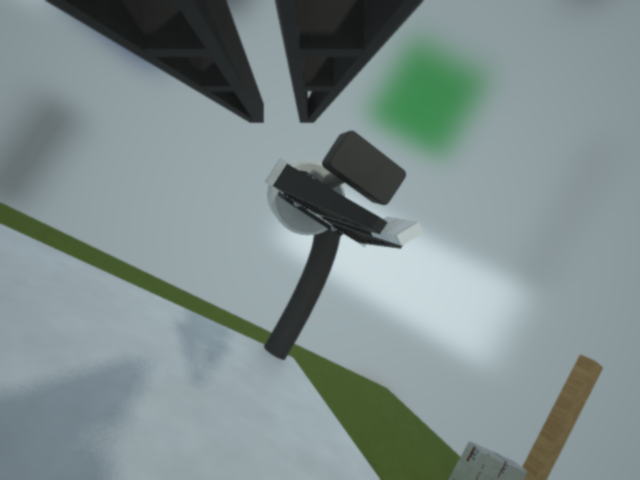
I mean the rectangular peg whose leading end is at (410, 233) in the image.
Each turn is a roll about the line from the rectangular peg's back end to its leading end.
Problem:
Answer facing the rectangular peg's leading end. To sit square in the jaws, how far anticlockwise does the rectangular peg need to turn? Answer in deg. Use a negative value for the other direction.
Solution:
+28
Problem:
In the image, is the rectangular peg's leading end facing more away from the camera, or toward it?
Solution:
Toward
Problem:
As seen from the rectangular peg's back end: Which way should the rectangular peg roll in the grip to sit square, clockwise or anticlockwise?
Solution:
Clockwise
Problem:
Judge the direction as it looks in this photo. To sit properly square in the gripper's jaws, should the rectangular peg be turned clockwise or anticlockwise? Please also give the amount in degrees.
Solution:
Anticlockwise, 28°
